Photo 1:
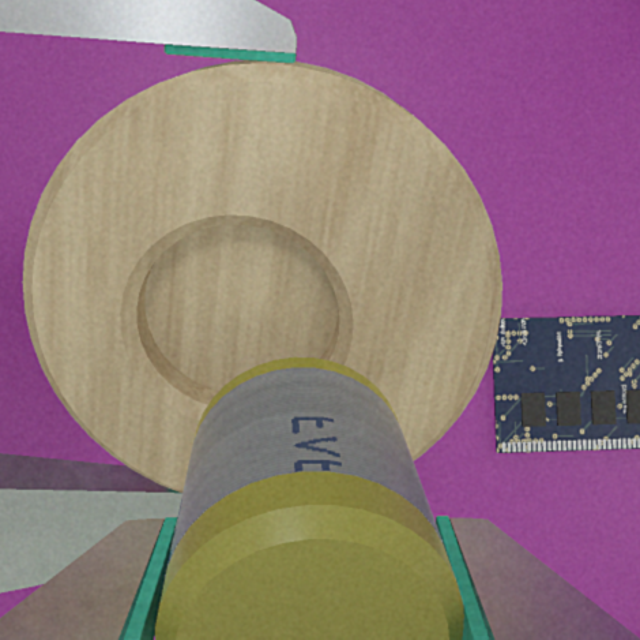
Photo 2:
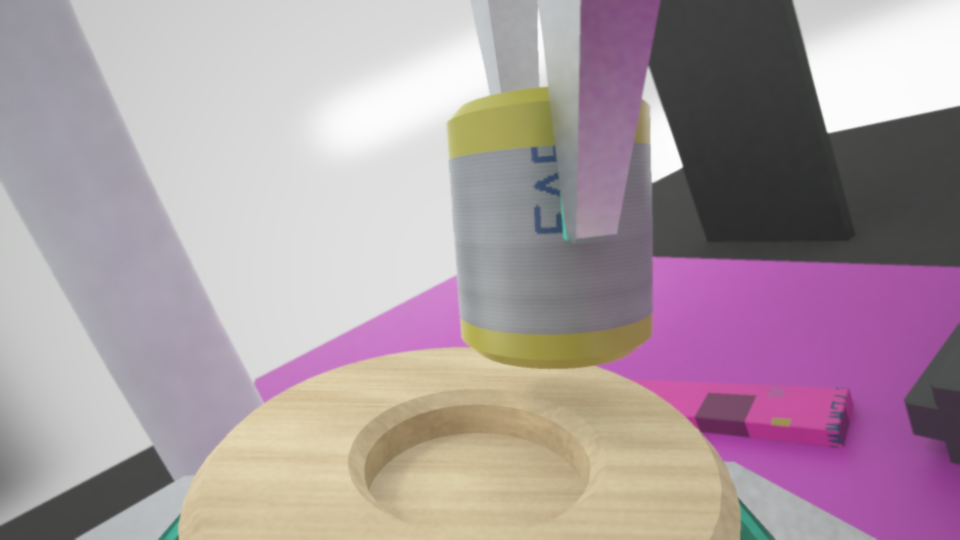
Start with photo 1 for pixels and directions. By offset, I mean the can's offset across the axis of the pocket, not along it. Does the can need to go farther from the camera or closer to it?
Closer to the camera, by 12 mm.

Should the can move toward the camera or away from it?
toward

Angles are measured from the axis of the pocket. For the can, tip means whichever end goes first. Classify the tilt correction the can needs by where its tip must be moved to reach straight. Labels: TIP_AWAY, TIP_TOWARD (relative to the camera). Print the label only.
TIP_TOWARD

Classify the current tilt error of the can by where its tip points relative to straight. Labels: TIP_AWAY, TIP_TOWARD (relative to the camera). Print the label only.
TIP_AWAY

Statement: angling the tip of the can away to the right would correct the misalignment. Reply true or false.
true

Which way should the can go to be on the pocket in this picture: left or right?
left
